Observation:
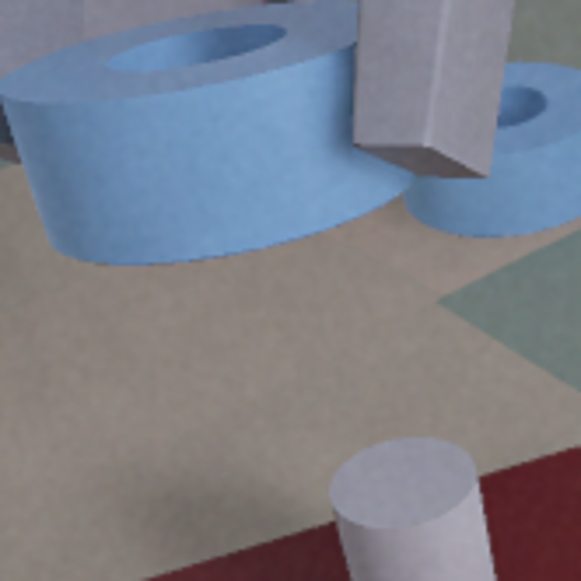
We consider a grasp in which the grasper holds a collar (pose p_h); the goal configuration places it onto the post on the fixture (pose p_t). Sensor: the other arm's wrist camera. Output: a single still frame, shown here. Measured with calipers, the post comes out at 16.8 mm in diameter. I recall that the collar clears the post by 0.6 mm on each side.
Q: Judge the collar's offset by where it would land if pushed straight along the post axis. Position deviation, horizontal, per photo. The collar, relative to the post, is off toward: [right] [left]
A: Left

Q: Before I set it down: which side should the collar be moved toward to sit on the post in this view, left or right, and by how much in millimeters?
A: Right, 10 millimeters

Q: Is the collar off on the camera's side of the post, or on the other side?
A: the other side

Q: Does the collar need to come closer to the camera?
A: Yes.

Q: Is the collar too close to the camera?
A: No.

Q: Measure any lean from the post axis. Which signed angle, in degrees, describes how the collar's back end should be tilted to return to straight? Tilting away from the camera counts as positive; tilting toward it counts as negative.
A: -10.1°
